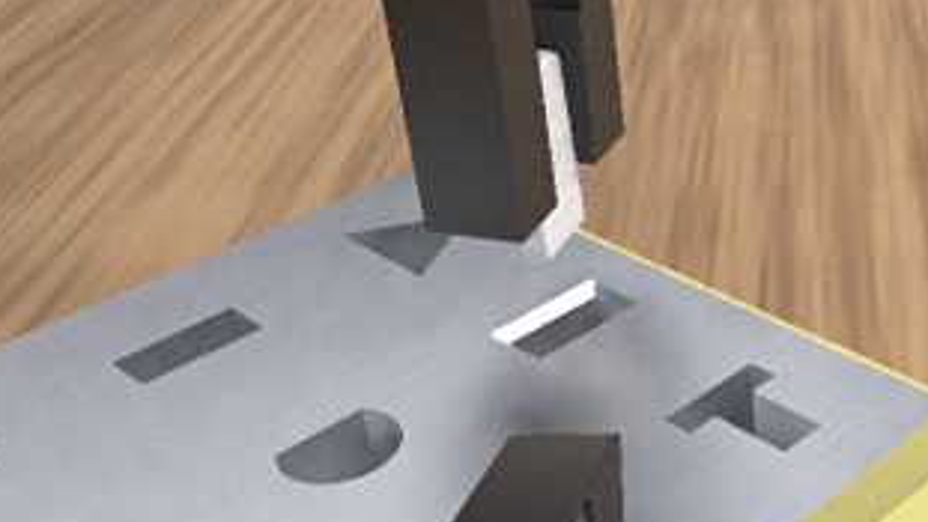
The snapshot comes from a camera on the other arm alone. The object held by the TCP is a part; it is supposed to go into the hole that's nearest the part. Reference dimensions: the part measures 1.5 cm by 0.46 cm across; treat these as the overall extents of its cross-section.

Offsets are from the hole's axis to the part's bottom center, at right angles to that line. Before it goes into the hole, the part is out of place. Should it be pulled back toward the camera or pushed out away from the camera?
Pulled back
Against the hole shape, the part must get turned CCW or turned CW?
CW
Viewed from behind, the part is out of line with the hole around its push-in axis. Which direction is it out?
Counterclockwise
